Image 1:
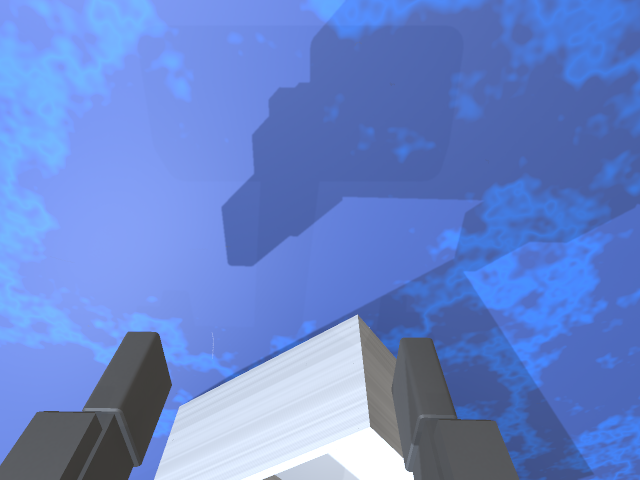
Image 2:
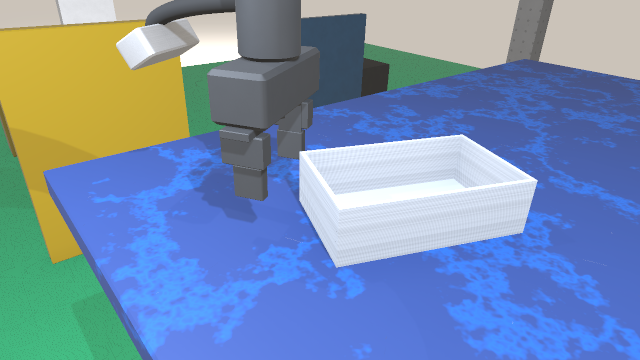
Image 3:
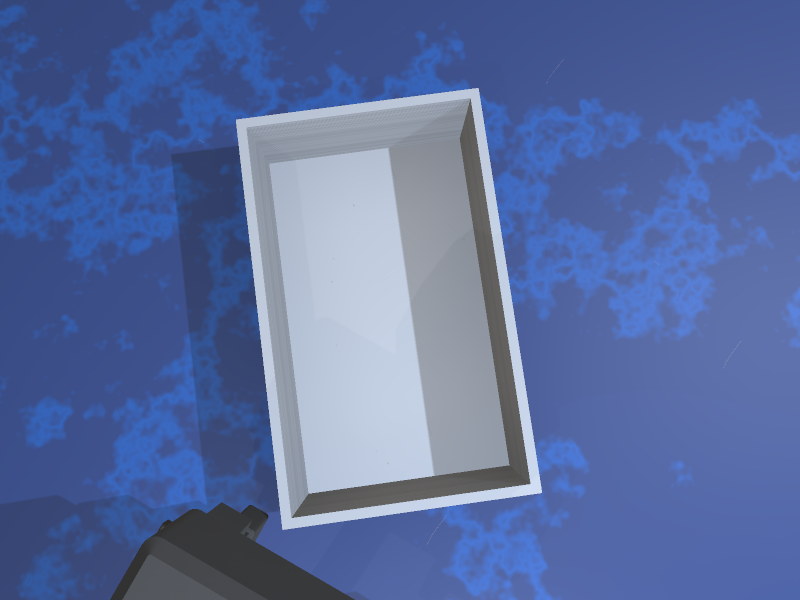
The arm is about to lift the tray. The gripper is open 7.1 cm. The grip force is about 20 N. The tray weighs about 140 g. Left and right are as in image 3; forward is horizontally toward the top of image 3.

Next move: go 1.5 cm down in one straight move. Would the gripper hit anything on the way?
No
